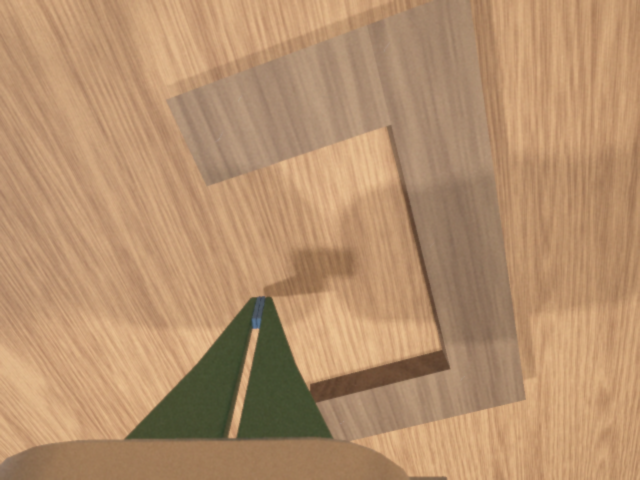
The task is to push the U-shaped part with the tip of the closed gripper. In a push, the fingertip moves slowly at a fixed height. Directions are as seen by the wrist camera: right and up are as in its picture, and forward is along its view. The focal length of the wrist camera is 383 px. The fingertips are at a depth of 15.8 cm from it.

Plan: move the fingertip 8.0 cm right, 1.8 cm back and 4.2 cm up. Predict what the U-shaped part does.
It slides, and turns clockwise by about 10° (seen from above).
